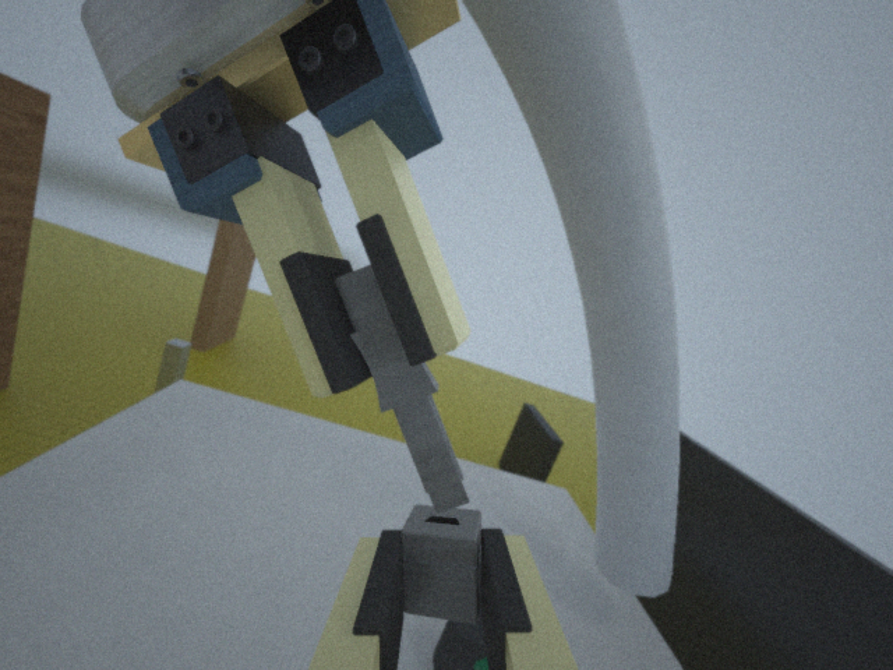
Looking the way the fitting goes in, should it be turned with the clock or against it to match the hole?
With it

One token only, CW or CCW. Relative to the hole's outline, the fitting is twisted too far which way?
CCW

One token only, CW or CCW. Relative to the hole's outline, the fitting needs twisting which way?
CW

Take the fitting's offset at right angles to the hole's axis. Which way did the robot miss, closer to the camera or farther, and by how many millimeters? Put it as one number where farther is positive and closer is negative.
-5.4 mm

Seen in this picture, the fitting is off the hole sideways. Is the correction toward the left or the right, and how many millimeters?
Toward the left, 2.9 mm

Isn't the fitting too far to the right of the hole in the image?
Yes

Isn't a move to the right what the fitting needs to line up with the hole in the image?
No

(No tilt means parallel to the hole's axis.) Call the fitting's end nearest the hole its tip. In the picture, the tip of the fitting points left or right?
right

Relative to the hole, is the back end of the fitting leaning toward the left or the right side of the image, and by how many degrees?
Toward the left side, 19.7 degrees

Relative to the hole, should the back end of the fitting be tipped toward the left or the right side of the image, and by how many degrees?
Toward the right side, 19.7 degrees

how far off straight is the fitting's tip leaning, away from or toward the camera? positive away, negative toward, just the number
-3.1°

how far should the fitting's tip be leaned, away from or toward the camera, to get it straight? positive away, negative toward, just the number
+3.1°
